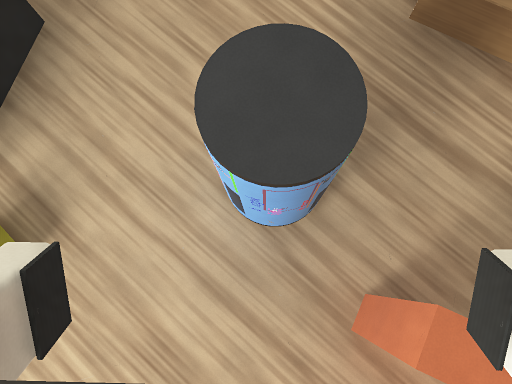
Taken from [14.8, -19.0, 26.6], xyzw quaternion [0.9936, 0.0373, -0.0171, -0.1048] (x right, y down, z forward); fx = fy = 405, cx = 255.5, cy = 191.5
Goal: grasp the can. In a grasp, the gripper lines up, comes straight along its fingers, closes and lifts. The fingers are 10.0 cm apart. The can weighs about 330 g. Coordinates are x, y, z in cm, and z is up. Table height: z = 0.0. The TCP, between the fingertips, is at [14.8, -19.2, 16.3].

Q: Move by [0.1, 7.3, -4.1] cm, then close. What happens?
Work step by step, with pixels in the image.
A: Open fingertips: [154, 87] and [416, 88]
Their height above the table: 12.2 cm
Way in: clear.
The fingers overlap it by 0.6 cm from their tips.
Width at the pads: 6.5 cm
Once gripped, the pads press on it head-on.
Weight: about 330 g
Center of mass: [276, 150]
The pads can hold that.
Answer: It's held firmly, and lifts cleanly.

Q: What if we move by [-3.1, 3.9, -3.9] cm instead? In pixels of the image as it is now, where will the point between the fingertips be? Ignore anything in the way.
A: [188, 167]

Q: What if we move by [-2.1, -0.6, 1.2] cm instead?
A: [166, 308]
